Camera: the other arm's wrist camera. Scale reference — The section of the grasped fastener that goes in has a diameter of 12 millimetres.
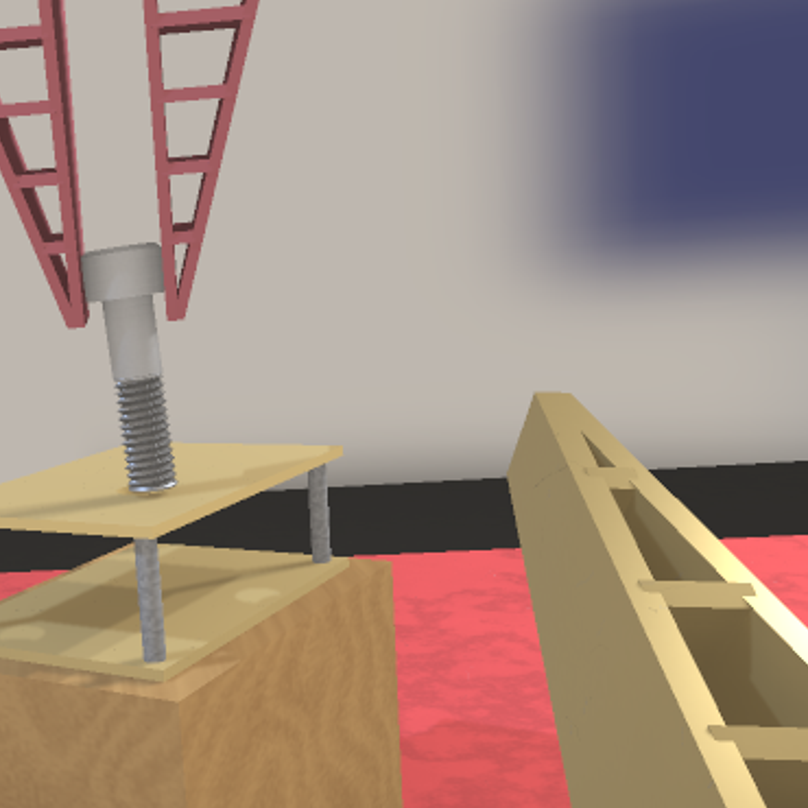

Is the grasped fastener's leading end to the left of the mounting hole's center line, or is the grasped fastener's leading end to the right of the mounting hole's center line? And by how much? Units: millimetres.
2 mm right
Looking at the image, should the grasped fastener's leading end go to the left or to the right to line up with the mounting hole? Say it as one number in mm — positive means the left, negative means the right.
2
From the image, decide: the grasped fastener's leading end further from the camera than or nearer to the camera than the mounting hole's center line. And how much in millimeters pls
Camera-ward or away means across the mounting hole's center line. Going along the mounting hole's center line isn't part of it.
Hard to tell from this view: probably between 17 mm nearer and 5 mm nearer. A closer look or another angle would help.
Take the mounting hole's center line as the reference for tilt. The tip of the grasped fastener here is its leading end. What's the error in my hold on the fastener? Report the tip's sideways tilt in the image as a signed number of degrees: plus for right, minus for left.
3°
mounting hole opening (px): [143, 489]
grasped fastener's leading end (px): [153, 487]
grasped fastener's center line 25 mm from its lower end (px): [138, 381]
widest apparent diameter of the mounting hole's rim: 56 px
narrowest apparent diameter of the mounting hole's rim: 11 px
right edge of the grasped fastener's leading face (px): [177, 484]
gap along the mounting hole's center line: 2 mm
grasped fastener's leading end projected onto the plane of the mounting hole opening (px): [153, 494]
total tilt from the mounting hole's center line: 4°
